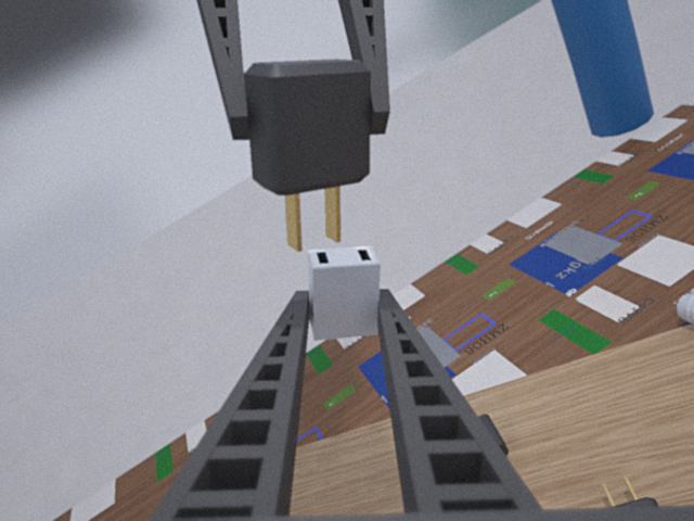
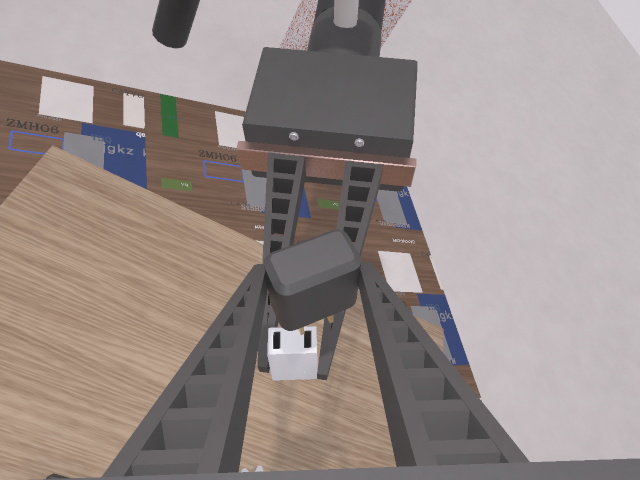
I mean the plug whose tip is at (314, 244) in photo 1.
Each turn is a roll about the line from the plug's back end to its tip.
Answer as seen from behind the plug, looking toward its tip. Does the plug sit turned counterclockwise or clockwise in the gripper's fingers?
counterclockwise
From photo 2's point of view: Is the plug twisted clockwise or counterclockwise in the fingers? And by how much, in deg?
22° counterclockwise
